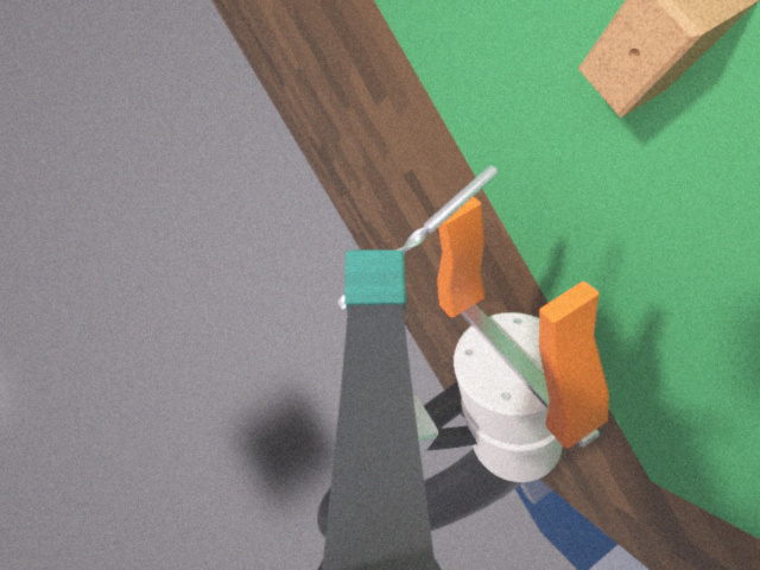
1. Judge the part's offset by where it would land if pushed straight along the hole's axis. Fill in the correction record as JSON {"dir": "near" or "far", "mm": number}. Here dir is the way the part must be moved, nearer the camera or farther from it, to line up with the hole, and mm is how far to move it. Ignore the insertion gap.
{"dir": "far", "mm": 3.6}

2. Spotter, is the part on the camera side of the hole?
Yes

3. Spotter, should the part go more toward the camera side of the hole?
No

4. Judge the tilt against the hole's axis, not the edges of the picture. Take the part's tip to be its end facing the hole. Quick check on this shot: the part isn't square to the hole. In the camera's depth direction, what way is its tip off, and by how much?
Toward the camera, 2°

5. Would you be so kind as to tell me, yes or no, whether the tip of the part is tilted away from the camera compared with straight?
No

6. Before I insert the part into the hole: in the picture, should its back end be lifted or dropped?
Lifted

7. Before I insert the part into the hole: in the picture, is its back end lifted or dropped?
Dropped

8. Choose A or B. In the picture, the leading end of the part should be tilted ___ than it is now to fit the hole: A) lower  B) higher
A

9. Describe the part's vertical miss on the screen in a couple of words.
Too far down

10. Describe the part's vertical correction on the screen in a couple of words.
Move it up
